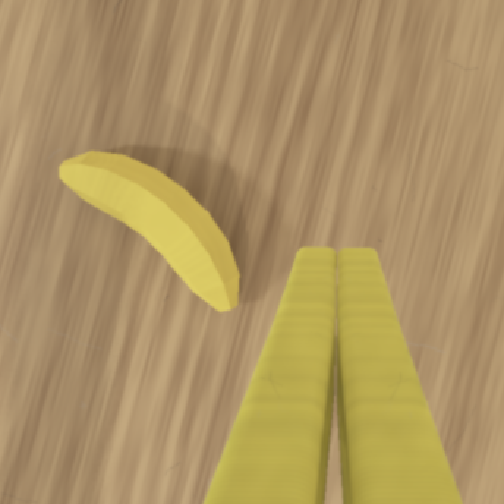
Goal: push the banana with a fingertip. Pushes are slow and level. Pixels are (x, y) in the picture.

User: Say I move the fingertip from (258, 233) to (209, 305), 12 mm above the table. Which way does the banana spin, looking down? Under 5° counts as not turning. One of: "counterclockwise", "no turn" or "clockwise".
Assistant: clockwise

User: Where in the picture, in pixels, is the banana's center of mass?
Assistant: (159, 218)
